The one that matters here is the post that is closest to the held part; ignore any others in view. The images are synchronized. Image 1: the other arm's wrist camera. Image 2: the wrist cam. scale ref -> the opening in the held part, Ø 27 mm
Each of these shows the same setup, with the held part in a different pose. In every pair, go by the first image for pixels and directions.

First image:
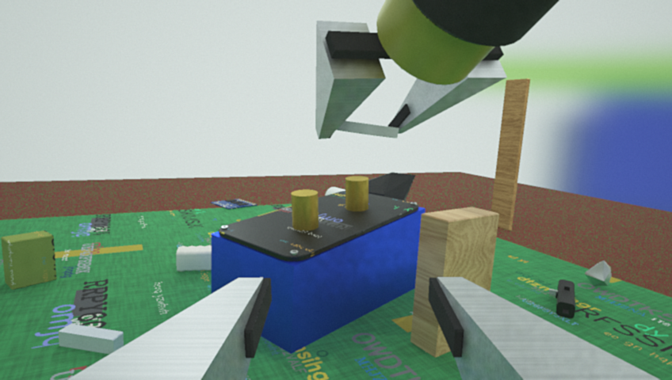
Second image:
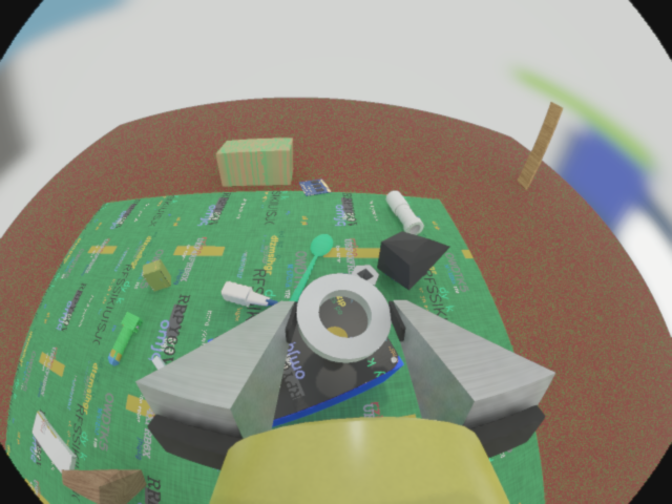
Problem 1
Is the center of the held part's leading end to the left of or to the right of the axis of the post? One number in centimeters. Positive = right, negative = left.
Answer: 0.42

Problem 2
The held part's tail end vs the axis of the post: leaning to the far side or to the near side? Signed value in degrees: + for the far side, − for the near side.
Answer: 5

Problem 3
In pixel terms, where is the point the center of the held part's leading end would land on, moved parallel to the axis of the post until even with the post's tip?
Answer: [362, 177]

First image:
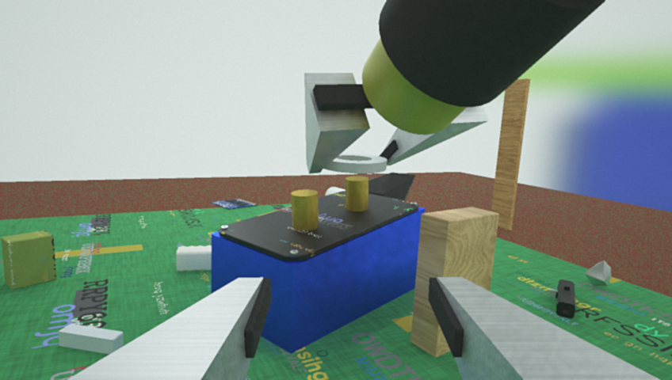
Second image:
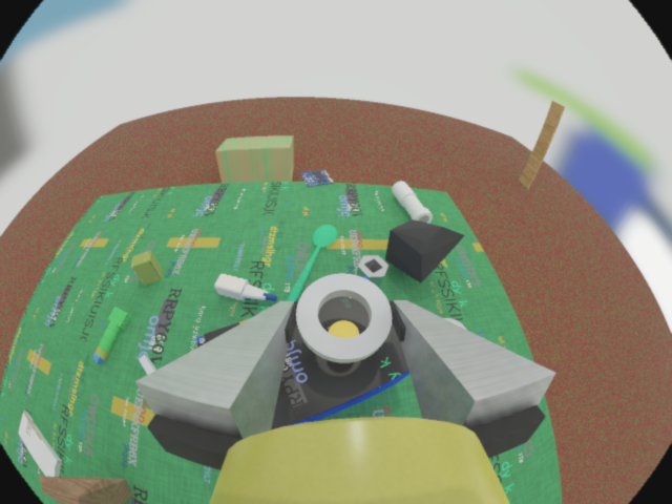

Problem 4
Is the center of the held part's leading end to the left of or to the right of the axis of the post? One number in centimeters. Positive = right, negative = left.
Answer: -0.28

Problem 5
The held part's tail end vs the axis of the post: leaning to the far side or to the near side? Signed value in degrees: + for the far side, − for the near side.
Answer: 1

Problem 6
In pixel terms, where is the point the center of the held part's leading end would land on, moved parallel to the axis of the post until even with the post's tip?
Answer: [353, 176]

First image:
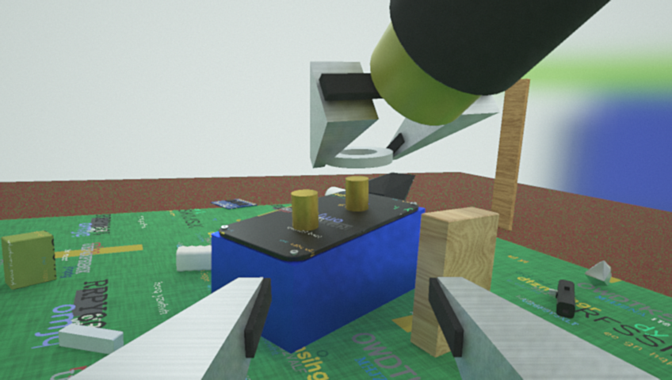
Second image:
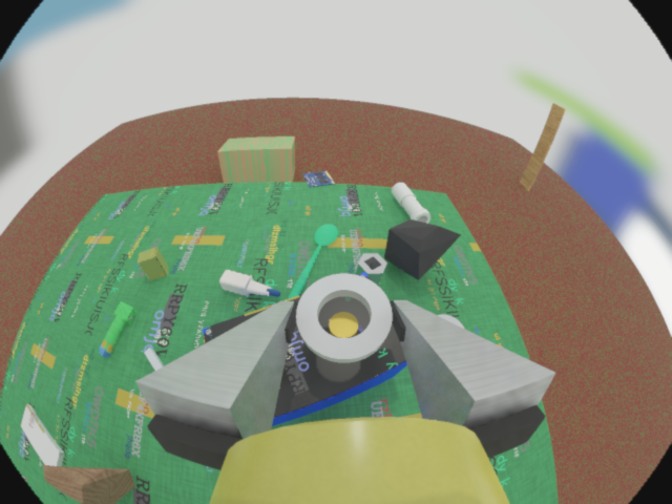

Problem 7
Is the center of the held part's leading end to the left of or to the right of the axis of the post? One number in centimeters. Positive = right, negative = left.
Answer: 0.08

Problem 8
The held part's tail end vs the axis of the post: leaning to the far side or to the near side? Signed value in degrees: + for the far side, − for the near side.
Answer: -1

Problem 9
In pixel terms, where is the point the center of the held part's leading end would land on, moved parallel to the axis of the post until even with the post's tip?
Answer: [358, 179]

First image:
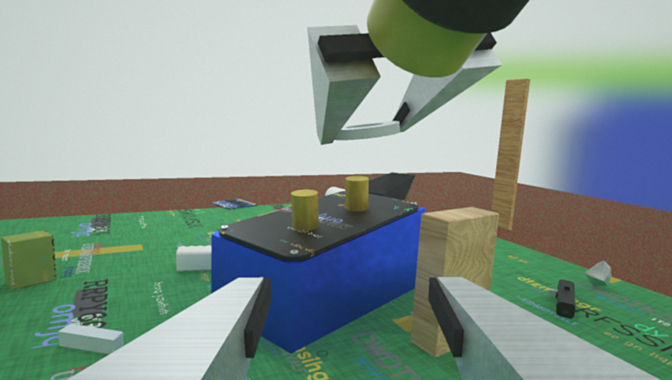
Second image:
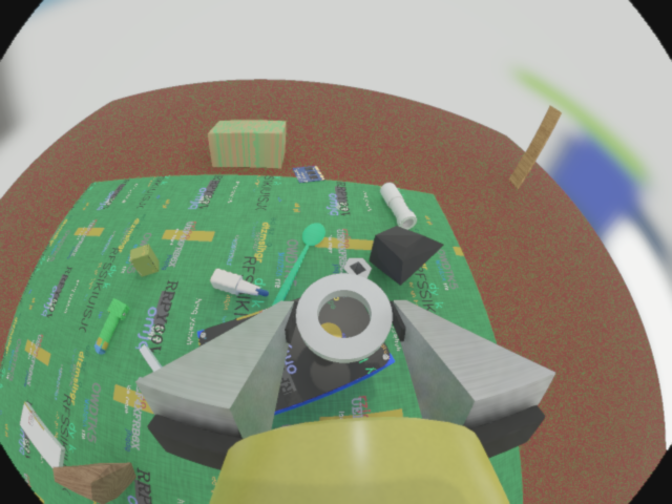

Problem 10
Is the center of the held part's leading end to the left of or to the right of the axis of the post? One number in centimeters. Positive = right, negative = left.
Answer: 0.60

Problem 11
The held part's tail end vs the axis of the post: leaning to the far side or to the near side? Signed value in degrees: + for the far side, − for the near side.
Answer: 1

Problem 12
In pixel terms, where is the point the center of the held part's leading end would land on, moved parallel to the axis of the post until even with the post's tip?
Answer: [365, 177]

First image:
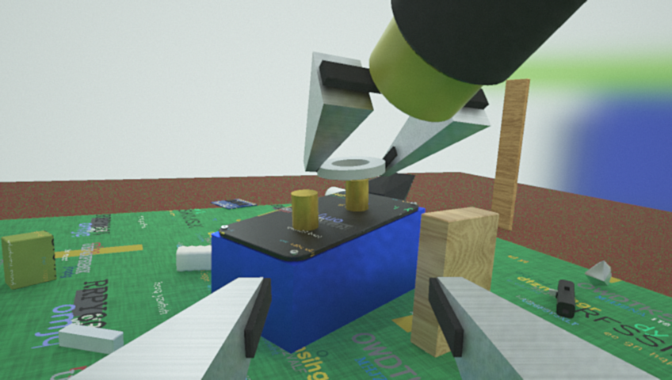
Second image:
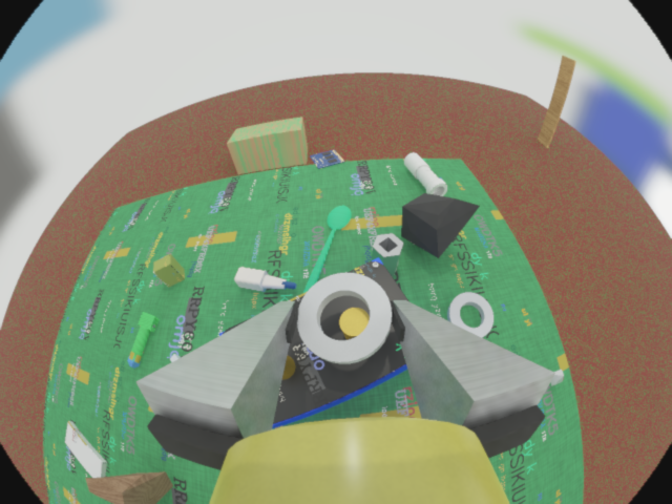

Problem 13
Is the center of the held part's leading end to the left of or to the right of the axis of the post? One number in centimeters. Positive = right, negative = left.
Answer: -0.42

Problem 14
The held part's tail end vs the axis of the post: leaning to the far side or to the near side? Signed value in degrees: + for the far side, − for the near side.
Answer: -1

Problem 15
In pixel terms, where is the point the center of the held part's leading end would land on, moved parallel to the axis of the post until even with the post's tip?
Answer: [351, 179]

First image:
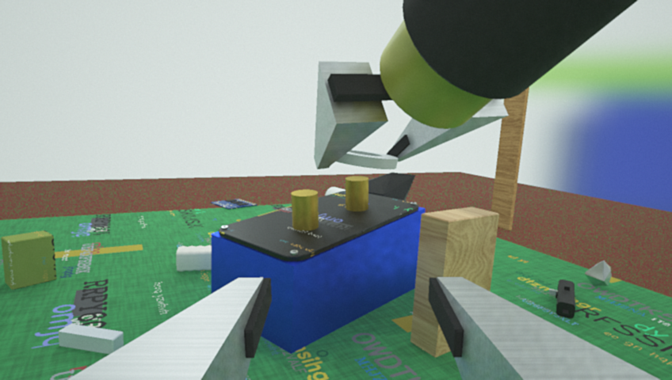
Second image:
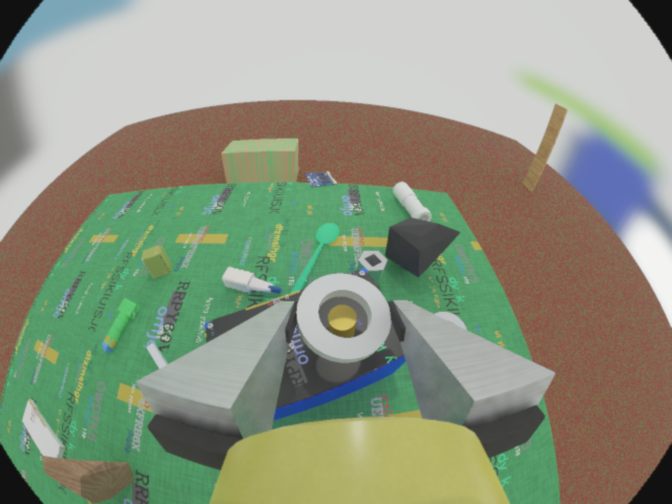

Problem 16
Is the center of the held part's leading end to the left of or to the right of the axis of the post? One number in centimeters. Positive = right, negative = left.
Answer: 0.33

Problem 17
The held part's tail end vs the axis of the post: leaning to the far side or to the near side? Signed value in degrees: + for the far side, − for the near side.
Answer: 4

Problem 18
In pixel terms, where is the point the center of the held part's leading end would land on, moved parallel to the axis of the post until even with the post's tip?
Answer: [361, 180]
